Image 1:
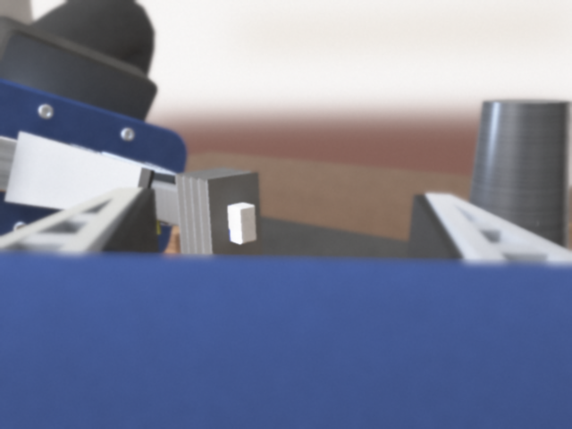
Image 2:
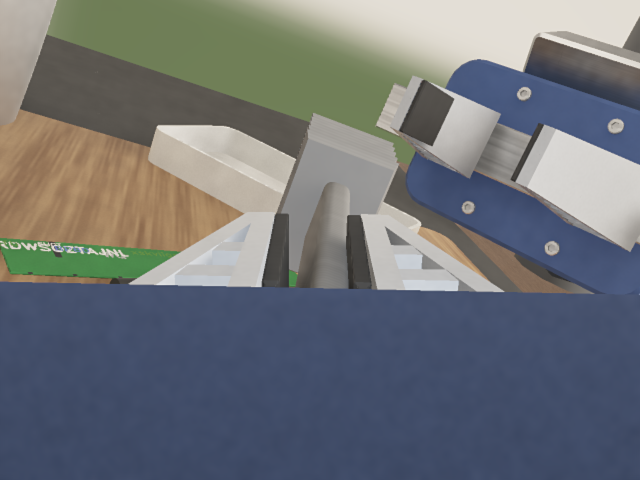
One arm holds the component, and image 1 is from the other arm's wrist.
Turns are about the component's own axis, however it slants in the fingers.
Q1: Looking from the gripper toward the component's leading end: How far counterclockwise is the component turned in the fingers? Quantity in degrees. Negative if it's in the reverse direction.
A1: -19
